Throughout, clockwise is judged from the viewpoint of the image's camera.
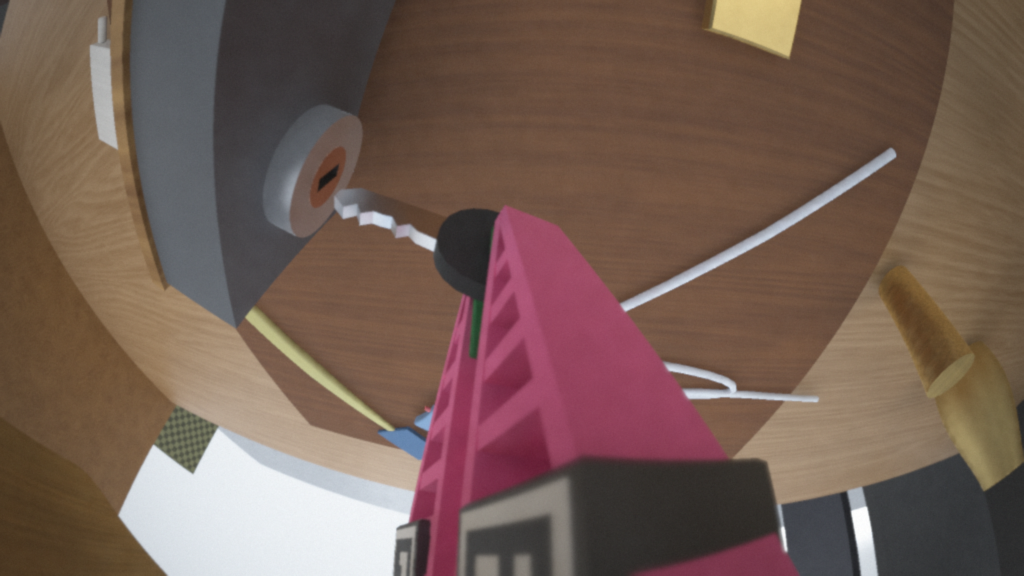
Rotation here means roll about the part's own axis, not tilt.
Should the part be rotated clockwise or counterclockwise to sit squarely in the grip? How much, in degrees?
0°
